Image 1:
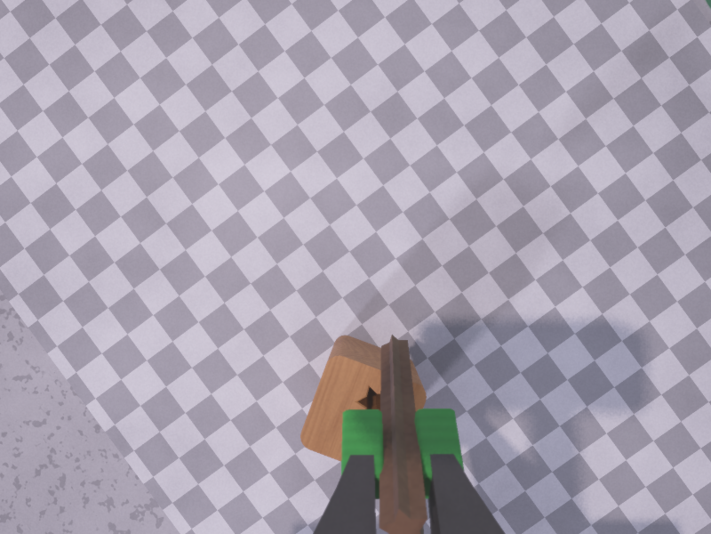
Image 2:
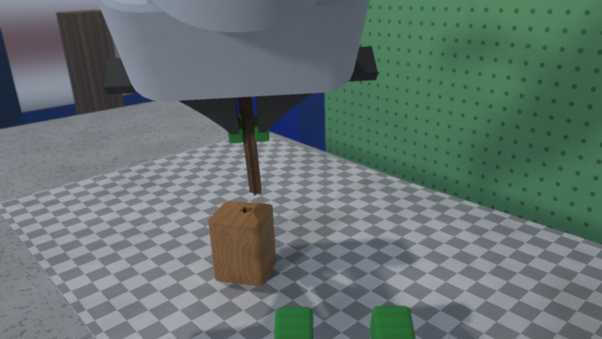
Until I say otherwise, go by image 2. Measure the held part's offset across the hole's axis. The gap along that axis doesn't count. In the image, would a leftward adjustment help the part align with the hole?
Yes
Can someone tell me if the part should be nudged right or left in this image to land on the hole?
It should be nudged left.
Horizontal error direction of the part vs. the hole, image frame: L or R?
R
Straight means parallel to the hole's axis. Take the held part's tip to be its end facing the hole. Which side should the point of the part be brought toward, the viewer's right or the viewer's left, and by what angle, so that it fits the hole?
The viewer's left, 2°
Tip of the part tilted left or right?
Right
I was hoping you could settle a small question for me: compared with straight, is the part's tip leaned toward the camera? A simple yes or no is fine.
No
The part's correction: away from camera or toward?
Toward the camera.
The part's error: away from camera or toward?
Away from the camera.
